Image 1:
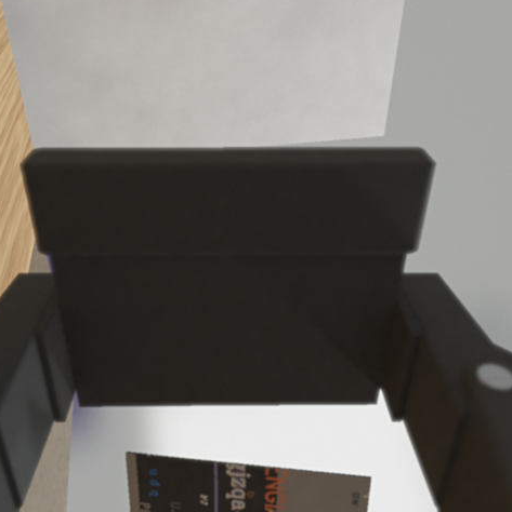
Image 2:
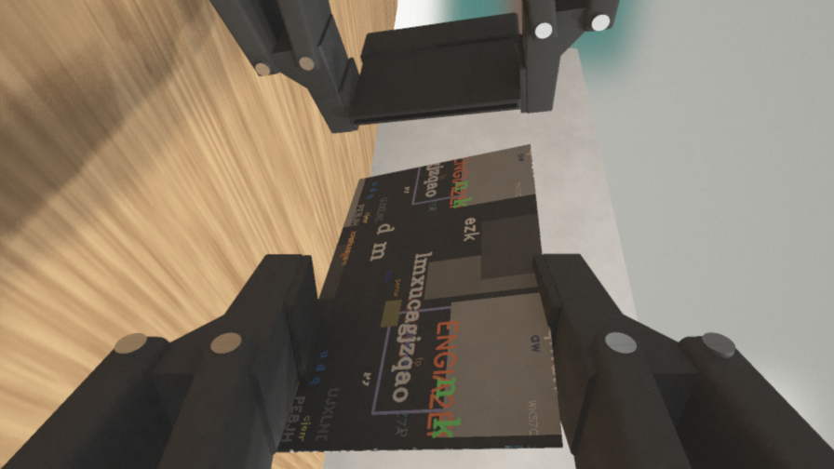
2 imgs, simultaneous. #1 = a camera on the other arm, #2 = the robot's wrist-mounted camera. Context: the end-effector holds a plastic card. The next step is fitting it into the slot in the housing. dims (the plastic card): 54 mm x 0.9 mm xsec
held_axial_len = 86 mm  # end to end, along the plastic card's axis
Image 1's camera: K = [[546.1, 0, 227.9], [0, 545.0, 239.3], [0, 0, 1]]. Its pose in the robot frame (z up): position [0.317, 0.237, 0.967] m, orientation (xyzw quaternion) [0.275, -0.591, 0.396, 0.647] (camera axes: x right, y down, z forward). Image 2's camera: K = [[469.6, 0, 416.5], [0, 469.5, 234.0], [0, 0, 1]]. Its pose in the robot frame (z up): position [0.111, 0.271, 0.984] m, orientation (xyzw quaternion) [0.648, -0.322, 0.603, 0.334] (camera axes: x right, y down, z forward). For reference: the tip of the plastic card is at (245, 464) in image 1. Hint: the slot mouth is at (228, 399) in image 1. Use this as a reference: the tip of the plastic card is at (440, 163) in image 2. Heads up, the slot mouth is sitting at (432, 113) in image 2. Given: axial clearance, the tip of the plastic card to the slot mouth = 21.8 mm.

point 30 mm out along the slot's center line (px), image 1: (228, 494)
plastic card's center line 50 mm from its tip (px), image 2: (423, 289)
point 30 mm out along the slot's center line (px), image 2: (425, 179)
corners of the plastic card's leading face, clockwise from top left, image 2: (363, 177), (525, 144), (525, 147), (364, 180)
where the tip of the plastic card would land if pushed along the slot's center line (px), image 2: (444, 116)
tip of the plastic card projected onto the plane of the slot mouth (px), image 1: (247, 392)
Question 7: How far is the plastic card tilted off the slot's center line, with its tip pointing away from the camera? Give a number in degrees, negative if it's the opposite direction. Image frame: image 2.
10
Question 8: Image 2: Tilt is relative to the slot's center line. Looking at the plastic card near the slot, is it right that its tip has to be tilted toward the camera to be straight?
Yes
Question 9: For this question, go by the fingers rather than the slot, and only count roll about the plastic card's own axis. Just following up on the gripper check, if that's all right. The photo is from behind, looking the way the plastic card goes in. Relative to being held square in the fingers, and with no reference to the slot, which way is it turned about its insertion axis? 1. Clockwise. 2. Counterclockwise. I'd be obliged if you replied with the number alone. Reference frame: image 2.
2
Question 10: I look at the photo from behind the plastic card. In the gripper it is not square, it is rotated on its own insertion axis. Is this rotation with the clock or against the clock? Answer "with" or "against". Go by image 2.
against
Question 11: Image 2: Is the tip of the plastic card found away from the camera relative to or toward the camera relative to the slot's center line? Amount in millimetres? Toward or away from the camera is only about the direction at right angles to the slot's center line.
away, 0.8 mm
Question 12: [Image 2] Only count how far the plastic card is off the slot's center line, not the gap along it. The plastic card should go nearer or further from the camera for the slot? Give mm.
Nearer, 0.8 mm.
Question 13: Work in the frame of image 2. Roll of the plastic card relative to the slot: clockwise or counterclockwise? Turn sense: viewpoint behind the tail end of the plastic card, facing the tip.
counterclockwise
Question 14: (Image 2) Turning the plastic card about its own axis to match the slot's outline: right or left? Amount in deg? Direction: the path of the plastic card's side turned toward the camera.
right, 8°
